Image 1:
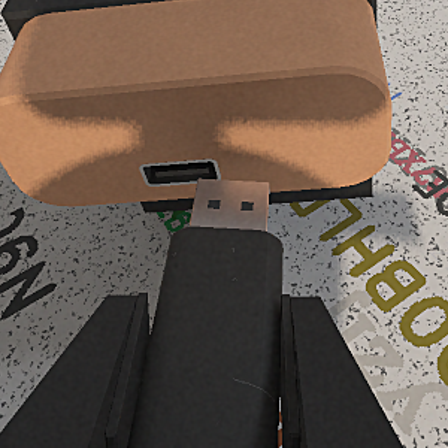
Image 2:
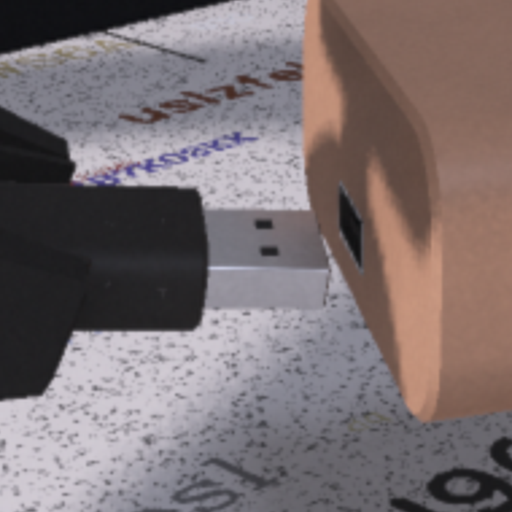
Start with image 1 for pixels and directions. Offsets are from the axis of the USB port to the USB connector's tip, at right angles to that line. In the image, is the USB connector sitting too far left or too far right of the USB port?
Right

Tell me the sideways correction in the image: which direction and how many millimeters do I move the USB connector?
Left, 9.3 mm

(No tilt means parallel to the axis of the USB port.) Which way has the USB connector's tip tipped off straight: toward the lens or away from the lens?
Away from the lens, by 5.9°.

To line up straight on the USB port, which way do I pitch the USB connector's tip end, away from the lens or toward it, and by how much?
Toward the lens, 5.9°

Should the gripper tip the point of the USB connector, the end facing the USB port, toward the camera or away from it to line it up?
Toward the camera

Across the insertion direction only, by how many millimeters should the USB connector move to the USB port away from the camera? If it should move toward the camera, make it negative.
+3.2 mm

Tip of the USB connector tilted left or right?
Right

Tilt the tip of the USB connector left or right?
Left

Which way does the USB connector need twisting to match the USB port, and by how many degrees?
Counterclockwise, 8.8°

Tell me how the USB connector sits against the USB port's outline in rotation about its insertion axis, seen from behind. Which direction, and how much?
Clockwise, 8.8 degrees

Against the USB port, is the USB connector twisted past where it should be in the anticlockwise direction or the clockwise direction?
clockwise
